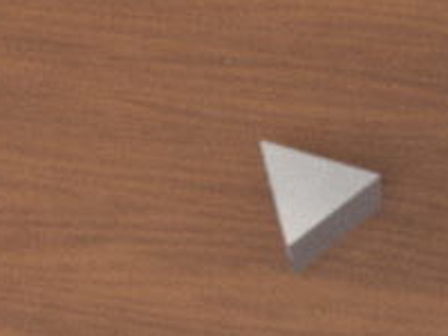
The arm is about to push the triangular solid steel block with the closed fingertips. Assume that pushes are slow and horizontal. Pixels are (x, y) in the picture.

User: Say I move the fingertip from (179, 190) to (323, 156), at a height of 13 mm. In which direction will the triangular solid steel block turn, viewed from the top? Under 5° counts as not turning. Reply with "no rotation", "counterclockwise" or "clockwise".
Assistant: clockwise
